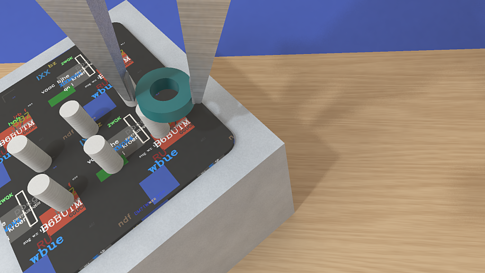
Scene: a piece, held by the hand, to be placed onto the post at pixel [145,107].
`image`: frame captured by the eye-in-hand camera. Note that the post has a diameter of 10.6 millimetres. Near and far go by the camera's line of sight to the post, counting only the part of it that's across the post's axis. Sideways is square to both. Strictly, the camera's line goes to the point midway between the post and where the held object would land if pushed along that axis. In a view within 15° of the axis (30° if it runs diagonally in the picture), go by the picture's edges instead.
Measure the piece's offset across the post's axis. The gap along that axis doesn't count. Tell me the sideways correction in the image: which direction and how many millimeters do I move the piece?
Left, 10 mm
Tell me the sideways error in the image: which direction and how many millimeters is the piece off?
Right, 10 mm
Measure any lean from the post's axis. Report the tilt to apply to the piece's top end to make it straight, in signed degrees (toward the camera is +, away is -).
-5°
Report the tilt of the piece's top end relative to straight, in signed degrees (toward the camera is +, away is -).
+5°
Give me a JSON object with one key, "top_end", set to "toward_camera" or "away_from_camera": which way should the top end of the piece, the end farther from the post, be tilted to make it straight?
{"top_end": "away_from_camera"}
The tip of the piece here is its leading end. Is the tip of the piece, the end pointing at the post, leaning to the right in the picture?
No
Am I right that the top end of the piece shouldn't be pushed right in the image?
Yes
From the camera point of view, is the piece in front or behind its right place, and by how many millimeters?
In front, 11 mm
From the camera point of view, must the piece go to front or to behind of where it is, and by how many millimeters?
To behind, 11 mm
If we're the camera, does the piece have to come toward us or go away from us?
away from us
